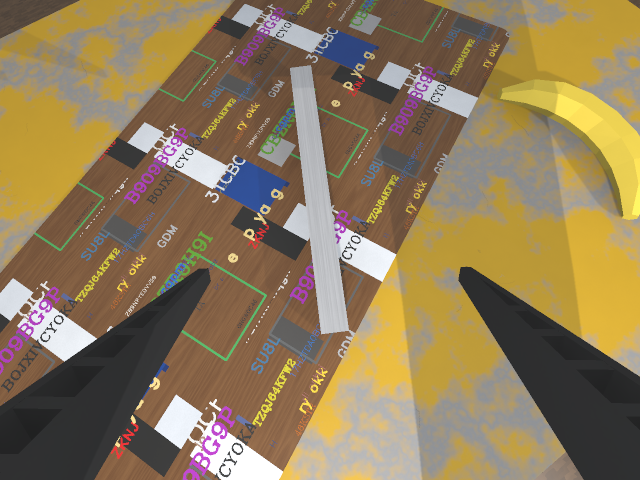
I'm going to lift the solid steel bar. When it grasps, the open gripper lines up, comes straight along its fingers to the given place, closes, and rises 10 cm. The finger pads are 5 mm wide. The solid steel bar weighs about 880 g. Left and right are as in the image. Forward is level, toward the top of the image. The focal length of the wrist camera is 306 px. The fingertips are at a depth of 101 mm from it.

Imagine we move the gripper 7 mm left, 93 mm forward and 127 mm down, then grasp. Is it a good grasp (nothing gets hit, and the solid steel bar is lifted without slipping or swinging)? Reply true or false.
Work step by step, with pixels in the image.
Open fingertips: [272, 190] and [373, 188]
Their height above the table: 13 mm
Way in: clear.
The fingers overlap it by 19 mm from their tips.
Width at the pads: 21 mm
Once gripped, the pads press on it about 10° from head-on.
Weight: about 880 g
Center of mass: [316, 188]
The pads can hold that.
Answer: true

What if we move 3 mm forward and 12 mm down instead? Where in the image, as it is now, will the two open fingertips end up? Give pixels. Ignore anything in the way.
[223, 271] and [444, 270]

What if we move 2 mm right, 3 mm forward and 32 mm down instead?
[242, 282] and [433, 281]

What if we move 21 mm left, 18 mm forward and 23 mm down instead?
[187, 242] and [380, 240]

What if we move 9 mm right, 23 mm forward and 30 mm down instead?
[260, 235] and [445, 234]

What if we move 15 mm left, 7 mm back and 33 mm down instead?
[203, 304] and [395, 304]

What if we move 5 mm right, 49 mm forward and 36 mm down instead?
[257, 188] and [426, 185]

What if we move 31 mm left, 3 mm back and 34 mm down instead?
[168, 296] and [355, 295]
